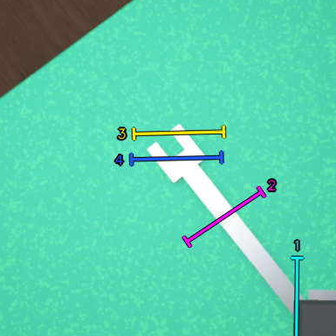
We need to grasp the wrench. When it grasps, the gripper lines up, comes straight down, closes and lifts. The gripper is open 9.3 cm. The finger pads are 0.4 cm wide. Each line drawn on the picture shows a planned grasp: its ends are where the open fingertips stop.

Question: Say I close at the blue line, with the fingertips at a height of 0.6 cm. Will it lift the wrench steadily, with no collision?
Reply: No.
